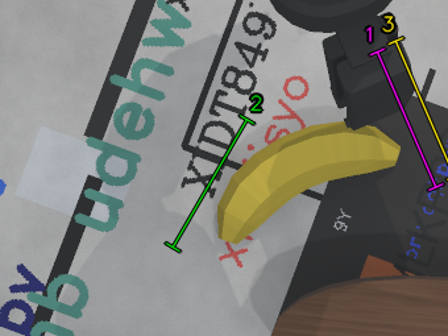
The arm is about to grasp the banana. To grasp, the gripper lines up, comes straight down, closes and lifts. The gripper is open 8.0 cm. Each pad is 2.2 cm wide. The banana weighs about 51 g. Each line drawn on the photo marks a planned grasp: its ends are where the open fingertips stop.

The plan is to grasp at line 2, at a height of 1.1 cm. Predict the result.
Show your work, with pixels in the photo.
Open fingertips: (172, 247) and (246, 119)
Way in: clear.
The fingers overlap it by 0.5 cm from their tips.
They only catch its edge, so the first finger pushes it aside.
Answer: A finger catches its edge, and pushes it aside.
